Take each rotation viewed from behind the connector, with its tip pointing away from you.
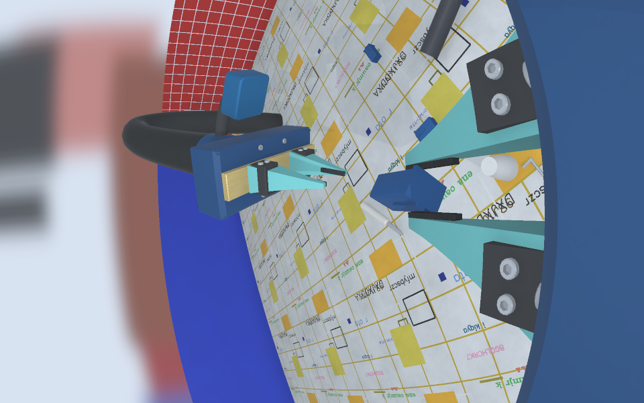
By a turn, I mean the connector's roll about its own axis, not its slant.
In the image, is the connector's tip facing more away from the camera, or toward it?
away

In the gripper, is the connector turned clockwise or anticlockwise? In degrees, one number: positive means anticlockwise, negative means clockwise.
-31.1

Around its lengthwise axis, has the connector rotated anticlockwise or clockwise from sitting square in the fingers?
clockwise
